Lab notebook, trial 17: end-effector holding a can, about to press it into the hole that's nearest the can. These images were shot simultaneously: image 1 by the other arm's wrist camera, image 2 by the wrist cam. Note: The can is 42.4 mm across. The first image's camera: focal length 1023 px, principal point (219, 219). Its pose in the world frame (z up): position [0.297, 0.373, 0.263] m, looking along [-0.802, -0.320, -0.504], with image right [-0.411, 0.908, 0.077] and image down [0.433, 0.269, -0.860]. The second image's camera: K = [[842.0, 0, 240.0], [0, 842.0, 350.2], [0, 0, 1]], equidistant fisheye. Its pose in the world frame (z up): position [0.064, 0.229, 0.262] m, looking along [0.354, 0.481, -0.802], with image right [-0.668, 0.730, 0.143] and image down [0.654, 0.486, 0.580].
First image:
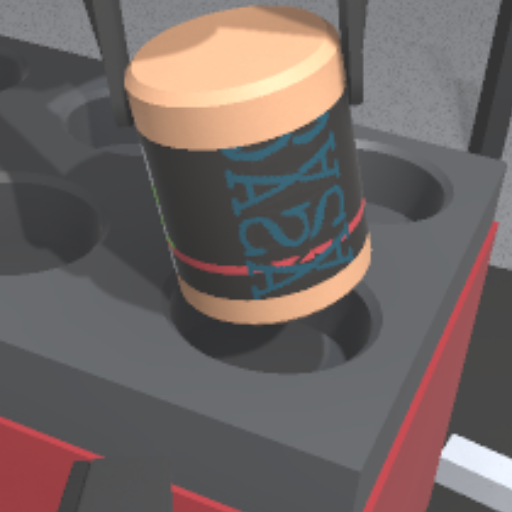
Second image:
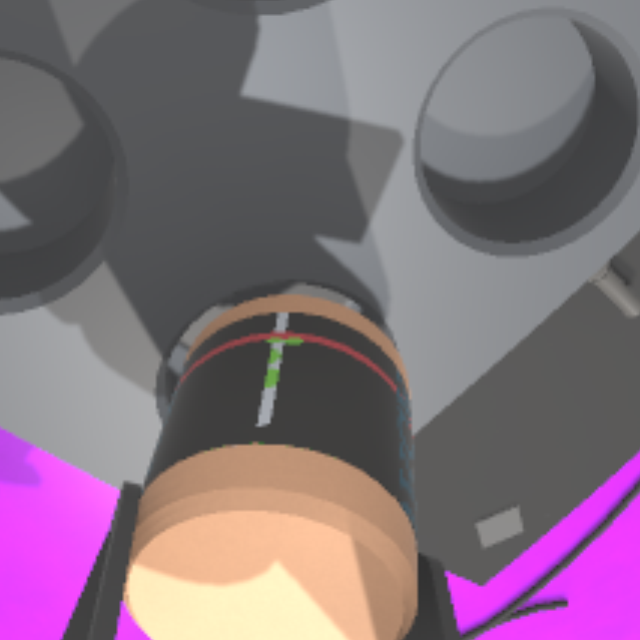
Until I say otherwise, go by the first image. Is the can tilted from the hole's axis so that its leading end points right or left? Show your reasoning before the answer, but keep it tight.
Leading end at (275, 269)
50 mm back along its center line: (231, 61)
If it were straight, that would be at (302, 54)
The difference has a component of 69.2 px left
At about 5.15 px/mm, that's 69.2 / 5.15 = 13.4 mm
Its tail end leans asin(13.4 / 50) = 16° that way, so its leading end points right
So: Right
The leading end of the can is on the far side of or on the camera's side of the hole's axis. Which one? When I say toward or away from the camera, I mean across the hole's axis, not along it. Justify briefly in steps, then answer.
The first image: leading end at (275, 269), hole at (271, 303)
The second image: leading end at (295, 389), hole at (279, 387)
Let g be the gap along the axis, d the offset away from the first image's camera, and s the offset to the right in the first image
s ≈ -0.1 mm
In the first image it looks 7.5 mm out along the axis: 0.82 g + 0.57 d = 7.5
In the second image it looks 1.2 mm out along the axis: 0.64 g - 0.6 d + 0.48 s = 1.2
Solving: g = 6.1 mm, d = 4.4 mm
So: Far side
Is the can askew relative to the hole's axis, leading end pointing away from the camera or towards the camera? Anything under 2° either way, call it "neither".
Away
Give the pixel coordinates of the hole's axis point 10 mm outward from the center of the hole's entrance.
(276, 264)
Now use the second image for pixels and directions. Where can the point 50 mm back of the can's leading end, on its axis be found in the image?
(266, 592)
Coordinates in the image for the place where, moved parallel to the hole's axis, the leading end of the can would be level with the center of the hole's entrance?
(289, 369)
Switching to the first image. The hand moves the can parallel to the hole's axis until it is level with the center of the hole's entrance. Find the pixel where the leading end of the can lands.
(272, 291)
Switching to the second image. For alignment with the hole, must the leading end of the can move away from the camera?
Yes
